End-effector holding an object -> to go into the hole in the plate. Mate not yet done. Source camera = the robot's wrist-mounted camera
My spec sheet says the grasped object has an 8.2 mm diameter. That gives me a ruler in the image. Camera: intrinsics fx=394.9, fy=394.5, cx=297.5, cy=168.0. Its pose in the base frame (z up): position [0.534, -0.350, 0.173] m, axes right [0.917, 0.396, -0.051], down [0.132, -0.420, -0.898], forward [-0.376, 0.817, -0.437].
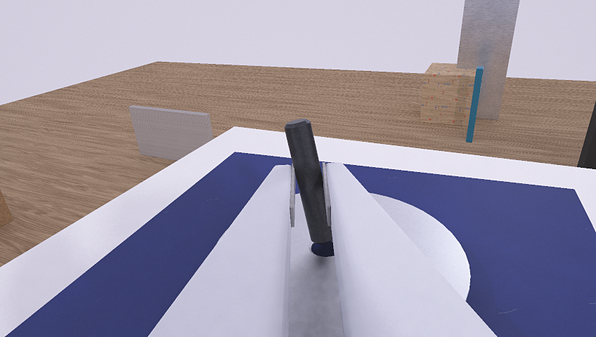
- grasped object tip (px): [323, 239]
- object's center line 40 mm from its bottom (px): [296, 122]
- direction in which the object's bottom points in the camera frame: [0.22, 0.93, 0.28]
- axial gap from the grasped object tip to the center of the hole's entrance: 3 mm
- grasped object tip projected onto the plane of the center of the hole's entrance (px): [323, 247]
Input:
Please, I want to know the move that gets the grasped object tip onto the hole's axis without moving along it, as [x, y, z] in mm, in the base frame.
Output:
[0.3, 1.1, 0.0]
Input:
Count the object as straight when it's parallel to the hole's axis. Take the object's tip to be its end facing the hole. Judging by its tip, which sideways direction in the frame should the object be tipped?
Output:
Left
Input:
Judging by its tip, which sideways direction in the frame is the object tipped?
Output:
Right
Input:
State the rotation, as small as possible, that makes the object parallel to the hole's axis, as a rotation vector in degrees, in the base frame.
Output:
[4, 13, 0]
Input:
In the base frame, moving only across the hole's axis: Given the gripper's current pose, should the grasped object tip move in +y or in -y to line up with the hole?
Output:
+y
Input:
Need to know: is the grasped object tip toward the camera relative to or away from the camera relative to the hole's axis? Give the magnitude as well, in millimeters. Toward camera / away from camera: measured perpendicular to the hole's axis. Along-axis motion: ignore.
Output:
toward, 1 mm
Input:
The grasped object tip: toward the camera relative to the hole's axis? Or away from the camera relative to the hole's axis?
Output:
toward
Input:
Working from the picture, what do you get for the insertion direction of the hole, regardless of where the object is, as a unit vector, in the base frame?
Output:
[0.00, 0.00, -1.00]
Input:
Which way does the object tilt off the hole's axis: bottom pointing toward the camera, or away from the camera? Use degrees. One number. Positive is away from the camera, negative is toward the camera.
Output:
-8.6
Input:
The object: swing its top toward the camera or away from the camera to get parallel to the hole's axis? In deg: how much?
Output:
toward, 8.6 degrees
